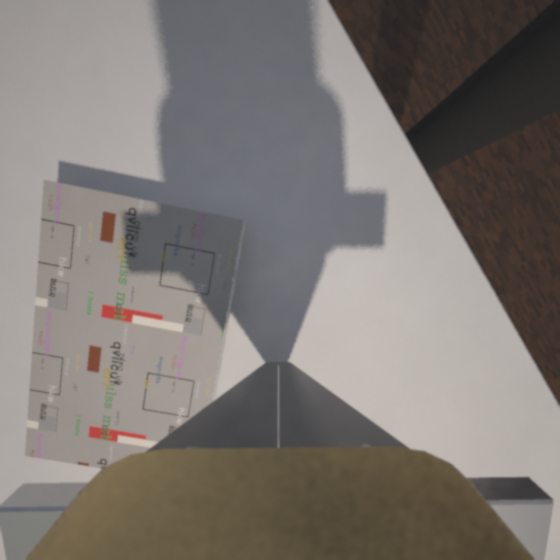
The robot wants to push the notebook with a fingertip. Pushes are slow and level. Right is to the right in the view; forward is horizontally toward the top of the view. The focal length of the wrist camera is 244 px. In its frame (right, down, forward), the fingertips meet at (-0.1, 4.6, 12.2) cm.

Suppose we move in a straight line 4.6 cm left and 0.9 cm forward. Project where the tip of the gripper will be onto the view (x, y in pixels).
(184, 354)

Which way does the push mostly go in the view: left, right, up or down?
left

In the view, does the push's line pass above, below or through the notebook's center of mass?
Through it

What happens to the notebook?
It slides along with almost no turn.
